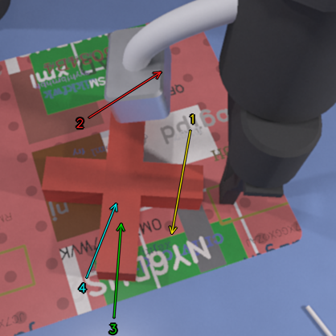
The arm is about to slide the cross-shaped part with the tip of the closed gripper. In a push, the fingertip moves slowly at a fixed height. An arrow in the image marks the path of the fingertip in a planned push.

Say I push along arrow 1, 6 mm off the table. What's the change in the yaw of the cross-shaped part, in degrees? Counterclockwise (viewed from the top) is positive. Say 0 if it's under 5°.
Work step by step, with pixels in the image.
The push goes from (190, 130) to (171, 233).
In the image, it goes mostly down.
The center of mass is at (123, 183).
The push's line passes right of the center of mass.
Pushing down, right of the center of mass, turns it clockwise.
Answer: -42
